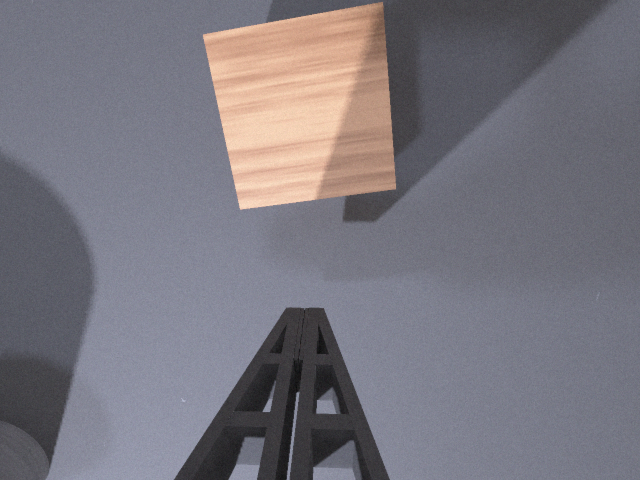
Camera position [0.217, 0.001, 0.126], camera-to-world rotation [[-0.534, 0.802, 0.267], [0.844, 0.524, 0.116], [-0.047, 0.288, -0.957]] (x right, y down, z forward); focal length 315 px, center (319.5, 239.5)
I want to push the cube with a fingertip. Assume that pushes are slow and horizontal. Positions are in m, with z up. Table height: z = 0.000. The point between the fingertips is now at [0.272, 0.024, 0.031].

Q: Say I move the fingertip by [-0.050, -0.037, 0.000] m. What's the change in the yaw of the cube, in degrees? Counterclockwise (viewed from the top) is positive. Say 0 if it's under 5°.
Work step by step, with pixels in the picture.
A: The push goes from [305, 323] to [285, 134].
In the picture, it goes mostly up.
The center of mass is at [310, 121].
The push's line passes left of the center of mass.
Pushing up, left of the center of mass, turns it clockwise.
Answer: -16
